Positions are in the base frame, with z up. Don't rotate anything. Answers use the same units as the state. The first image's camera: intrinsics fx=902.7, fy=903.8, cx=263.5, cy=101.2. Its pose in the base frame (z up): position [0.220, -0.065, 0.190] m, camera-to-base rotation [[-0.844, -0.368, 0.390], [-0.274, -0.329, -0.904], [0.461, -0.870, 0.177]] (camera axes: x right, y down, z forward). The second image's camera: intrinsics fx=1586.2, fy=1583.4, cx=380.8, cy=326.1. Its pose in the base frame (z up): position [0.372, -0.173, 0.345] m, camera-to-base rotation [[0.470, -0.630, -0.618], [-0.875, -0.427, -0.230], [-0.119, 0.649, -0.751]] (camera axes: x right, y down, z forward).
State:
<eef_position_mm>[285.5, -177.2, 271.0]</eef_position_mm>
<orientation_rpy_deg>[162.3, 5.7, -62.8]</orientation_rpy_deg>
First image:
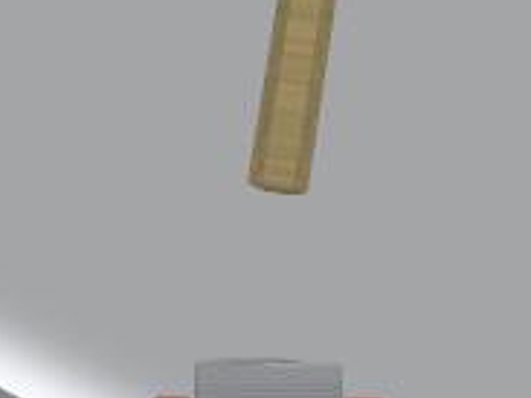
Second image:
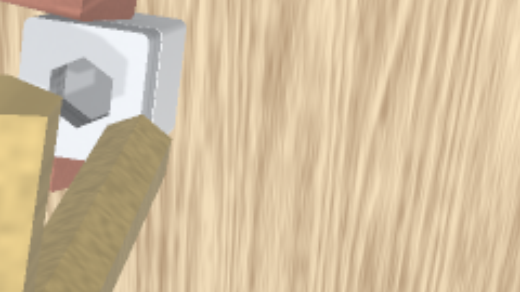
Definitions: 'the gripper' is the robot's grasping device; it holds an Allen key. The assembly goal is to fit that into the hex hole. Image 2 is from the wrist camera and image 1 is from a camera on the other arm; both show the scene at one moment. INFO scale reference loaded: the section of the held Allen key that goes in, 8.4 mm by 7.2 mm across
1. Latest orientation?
[162.3, 5.7, -62.8]
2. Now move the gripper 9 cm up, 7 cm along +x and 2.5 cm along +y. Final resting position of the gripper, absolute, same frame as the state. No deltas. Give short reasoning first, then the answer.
Now at [285.5, -177.2, 271.0]
Move by [70.0, 25.0, 90.0]
x: 285.5 + 70.0 = 355.5
y: -177.2 + 25.0 = -152.2
z: 271.0 + 90.0 = 361.0
Final answer: [355.5, -152.2, 361.0]
